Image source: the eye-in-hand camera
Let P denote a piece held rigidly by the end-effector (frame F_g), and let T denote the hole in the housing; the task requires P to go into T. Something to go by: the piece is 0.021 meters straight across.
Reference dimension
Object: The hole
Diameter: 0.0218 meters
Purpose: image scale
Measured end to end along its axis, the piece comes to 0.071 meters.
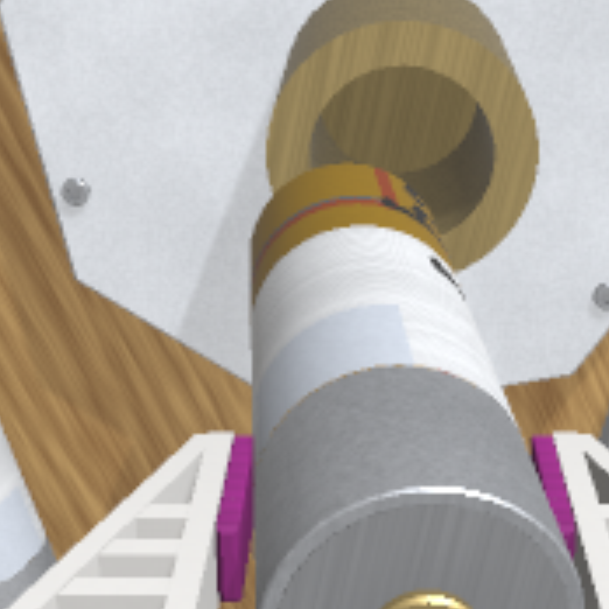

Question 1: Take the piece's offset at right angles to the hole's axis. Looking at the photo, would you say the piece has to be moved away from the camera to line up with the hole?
No
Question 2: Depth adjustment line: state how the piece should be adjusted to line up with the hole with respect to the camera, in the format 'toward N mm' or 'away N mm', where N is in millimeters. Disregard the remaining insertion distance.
toward 7 mm
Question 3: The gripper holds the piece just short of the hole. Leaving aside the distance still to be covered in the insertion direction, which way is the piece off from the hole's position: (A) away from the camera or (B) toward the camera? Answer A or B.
A
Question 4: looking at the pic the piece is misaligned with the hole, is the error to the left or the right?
to the left
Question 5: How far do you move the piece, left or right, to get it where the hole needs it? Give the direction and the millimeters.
7 mm right
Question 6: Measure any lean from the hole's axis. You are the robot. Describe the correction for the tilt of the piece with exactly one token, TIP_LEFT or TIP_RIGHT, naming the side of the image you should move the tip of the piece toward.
TIP_RIGHT
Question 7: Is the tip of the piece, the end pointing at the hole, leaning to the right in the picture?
No
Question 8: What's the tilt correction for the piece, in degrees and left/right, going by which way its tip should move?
5° right
